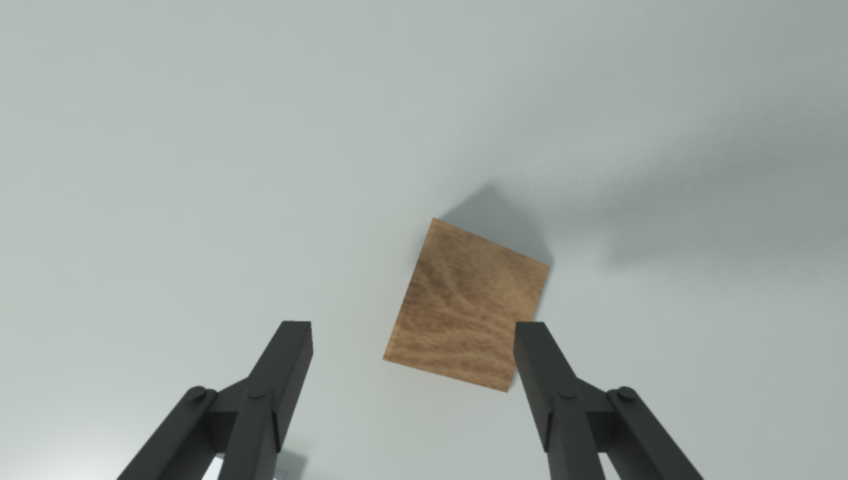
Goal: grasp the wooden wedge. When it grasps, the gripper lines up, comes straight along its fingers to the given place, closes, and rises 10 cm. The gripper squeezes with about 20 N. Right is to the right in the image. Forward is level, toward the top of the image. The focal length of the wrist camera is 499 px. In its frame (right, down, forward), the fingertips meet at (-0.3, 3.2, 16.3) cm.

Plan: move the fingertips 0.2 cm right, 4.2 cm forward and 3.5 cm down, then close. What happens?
It slips out as the fingers close.

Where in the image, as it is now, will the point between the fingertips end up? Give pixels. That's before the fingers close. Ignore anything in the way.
(419, 222)

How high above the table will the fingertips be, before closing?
1.3 cm
